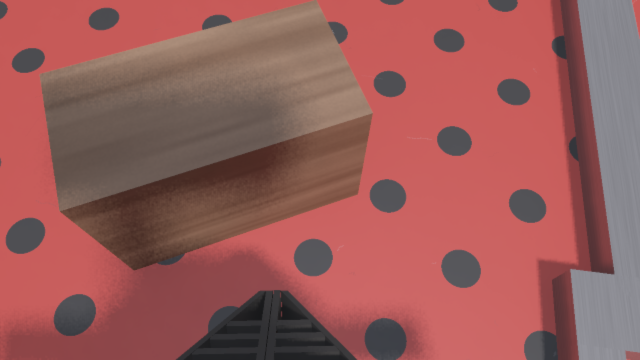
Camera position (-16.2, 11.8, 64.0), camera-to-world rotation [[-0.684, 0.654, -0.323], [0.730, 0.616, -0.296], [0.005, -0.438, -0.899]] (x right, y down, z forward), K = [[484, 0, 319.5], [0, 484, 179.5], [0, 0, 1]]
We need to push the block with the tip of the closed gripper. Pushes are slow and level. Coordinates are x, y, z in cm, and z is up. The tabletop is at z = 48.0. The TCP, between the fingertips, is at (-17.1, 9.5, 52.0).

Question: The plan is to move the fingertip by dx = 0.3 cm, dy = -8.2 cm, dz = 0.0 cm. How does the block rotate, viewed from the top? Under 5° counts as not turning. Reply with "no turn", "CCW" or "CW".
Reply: CW

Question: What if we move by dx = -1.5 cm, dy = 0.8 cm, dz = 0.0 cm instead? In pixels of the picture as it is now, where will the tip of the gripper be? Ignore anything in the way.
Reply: (339, 291)

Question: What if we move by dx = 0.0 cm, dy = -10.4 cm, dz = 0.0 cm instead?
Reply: (36, 76)

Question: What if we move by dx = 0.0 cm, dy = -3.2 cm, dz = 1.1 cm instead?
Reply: (178, 211)

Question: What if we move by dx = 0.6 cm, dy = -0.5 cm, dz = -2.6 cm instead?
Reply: (255, 333)
